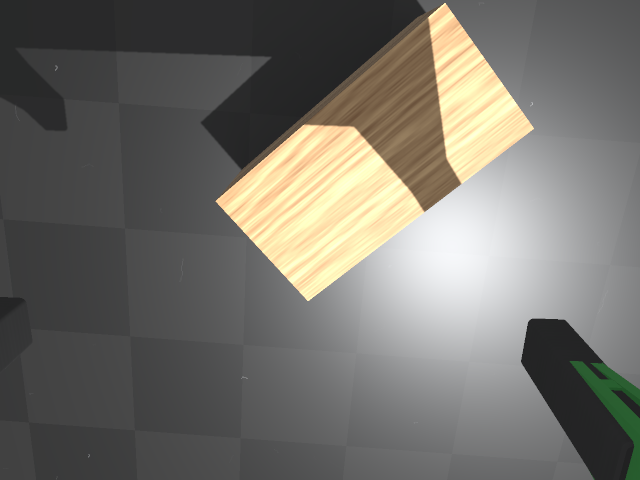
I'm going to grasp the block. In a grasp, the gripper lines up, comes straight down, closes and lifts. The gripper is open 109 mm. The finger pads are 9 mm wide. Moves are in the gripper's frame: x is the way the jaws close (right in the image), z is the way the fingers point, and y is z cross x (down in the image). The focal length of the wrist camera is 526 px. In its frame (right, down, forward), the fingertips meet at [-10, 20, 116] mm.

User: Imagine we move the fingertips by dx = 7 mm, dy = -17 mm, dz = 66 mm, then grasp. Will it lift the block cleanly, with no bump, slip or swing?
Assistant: Yes

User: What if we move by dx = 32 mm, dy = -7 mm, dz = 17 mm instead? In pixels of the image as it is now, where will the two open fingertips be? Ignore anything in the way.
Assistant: [193, 269] and [634, 286]

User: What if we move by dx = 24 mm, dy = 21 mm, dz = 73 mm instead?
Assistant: [213, 283] and [512, 295]
